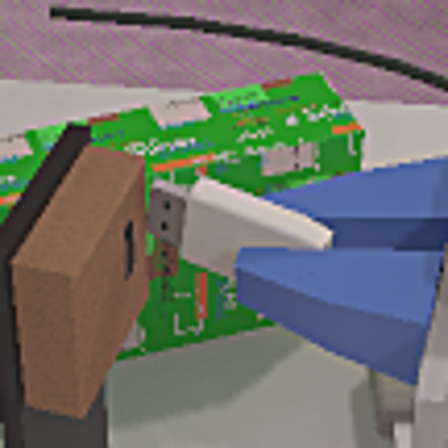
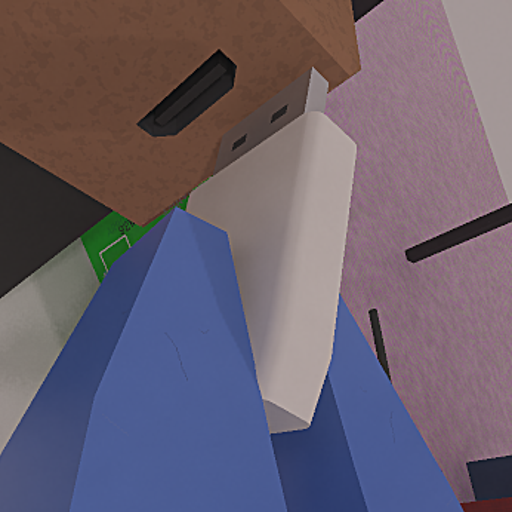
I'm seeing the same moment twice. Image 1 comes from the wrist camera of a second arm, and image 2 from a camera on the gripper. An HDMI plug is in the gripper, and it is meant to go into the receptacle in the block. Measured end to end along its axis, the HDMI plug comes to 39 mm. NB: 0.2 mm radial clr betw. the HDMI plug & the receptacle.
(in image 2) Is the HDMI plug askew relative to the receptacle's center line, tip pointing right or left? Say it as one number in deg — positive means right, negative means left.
+10.2
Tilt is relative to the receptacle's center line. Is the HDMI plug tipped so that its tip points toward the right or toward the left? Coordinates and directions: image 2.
Its tip points toward the right.
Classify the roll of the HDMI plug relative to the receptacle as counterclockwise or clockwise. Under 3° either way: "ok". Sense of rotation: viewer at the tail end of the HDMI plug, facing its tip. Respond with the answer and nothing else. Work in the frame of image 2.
Counterclockwise
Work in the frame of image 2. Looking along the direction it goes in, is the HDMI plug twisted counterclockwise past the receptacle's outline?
Yes.
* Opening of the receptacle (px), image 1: (129, 248)
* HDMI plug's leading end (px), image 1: (152, 202)
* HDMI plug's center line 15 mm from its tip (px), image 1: (215, 227)
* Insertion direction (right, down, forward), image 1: [-0.93, -0.22, 0.29]
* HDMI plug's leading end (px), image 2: (277, 113)
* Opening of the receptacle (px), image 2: (188, 101)
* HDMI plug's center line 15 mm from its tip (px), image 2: (257, 213)
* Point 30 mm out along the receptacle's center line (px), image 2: (179, 311)
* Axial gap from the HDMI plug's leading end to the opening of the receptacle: 3 mm
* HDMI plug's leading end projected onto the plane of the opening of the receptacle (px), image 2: (276, 96)
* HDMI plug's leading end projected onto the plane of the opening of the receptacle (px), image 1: (140, 200)
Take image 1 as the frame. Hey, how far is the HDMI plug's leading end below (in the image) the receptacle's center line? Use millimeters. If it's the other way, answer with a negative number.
-10
